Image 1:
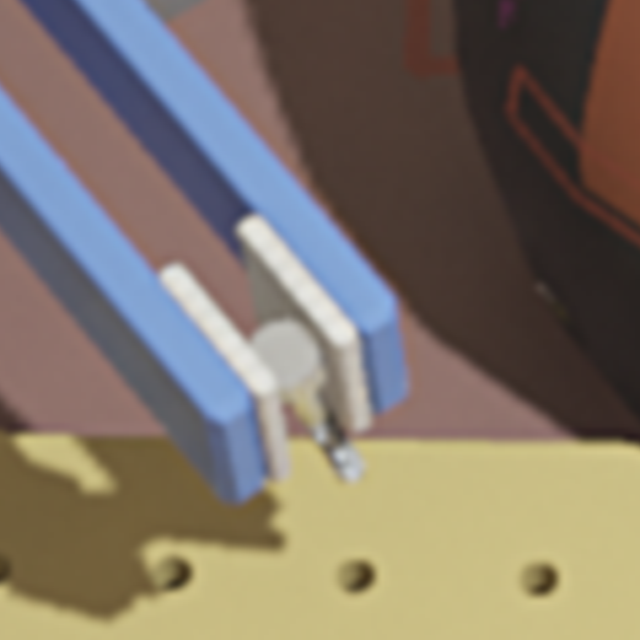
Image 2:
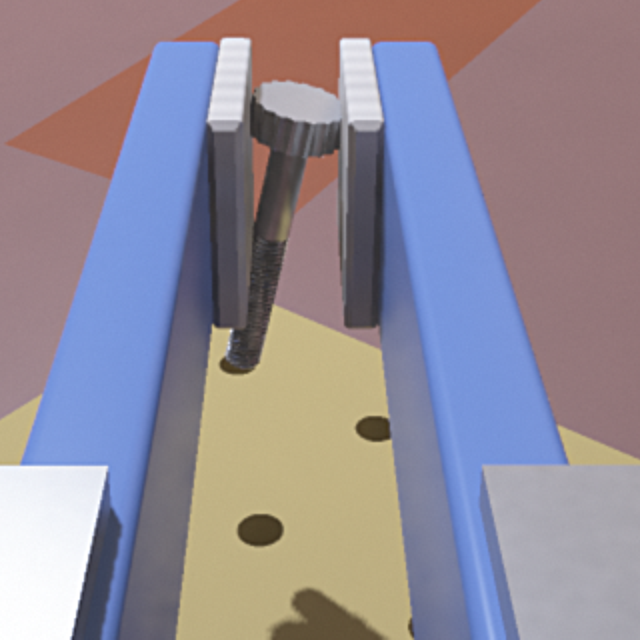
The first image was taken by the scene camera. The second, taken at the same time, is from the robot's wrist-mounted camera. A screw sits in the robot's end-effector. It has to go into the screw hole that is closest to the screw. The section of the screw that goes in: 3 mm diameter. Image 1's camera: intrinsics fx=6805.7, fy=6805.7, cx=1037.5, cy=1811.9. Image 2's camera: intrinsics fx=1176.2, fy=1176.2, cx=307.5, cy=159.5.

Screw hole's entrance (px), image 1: x=356, y=576
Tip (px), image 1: x=349, y=469
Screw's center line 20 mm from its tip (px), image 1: x=291, y=372
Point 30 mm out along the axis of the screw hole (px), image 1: x=326, y=406
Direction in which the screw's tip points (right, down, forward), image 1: [0.17, 0.26, 0.95]
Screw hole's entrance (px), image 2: x=260, y=529
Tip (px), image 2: x=242, y=358
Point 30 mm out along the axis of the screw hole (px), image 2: x=255, y=231
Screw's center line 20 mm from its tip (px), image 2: x=291, y=143
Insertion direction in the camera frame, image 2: [-0.01, 0.91, 0.42]
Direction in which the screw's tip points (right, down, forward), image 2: [-0.21, 0.88, 0.43]
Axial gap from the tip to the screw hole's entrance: 18.1 mm
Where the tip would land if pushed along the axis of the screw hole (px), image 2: x=246, y=529
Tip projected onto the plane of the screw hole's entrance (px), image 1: x=367, y=570
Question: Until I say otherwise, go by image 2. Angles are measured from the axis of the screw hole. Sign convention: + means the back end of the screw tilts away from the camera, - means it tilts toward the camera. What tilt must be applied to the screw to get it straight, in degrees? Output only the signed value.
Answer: +2
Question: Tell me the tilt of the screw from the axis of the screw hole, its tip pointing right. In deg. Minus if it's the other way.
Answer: -12
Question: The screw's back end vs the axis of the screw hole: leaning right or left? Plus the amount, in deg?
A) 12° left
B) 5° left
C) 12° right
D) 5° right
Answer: C
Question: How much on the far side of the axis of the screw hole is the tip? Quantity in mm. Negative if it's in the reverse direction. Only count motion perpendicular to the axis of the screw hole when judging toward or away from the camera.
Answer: 0.2
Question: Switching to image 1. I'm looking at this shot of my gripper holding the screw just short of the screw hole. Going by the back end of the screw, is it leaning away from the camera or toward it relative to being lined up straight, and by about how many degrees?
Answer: Toward the camera, 4°
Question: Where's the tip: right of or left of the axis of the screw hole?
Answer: Right
